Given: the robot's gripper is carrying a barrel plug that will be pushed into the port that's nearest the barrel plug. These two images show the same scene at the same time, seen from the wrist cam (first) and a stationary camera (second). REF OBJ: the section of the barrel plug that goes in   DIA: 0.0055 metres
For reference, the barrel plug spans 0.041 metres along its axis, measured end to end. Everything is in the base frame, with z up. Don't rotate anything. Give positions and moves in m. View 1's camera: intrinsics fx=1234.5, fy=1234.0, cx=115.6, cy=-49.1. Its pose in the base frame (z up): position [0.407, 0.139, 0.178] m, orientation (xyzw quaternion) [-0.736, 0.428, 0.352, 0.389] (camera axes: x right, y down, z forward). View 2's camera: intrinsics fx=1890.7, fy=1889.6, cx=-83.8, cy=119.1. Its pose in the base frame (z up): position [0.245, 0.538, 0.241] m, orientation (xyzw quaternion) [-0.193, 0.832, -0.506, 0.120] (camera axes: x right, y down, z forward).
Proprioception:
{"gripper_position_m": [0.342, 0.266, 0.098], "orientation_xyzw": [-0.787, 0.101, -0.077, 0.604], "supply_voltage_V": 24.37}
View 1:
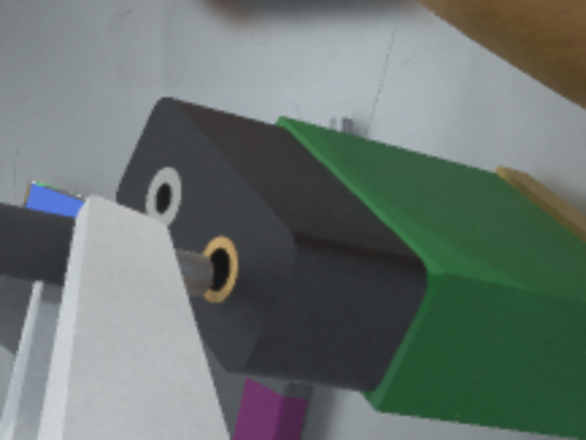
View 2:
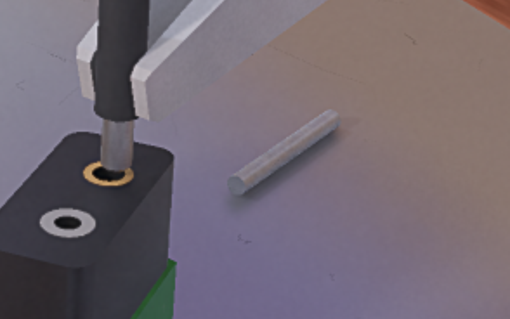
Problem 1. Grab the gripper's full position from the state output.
[0.342, 0.266, 0.098]
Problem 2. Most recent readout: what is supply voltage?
24.37 V
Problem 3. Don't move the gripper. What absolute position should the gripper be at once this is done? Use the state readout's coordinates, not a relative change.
[0.342, 0.266, 0.098]
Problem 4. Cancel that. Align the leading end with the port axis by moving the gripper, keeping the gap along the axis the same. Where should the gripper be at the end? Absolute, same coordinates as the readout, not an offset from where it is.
[0.343, 0.266, 0.098]
